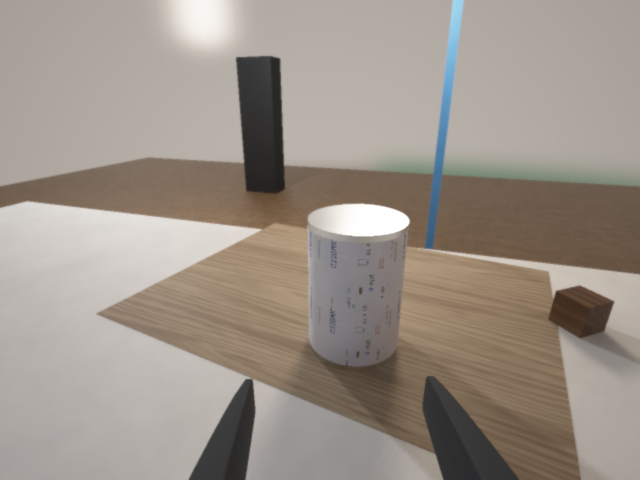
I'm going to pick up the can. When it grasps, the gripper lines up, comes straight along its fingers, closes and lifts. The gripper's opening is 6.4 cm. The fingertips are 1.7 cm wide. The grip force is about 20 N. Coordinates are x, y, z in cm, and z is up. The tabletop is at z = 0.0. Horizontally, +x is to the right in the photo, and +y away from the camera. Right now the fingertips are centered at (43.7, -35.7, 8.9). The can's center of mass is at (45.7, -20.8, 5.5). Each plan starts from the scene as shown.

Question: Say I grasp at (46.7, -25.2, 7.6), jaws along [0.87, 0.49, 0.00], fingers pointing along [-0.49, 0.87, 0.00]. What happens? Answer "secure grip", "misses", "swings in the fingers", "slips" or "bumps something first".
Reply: misses

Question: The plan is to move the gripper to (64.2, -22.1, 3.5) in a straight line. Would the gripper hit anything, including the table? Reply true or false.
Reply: false

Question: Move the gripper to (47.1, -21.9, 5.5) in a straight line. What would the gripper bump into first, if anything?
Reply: The can

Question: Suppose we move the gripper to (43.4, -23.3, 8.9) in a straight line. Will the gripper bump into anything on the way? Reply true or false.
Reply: true
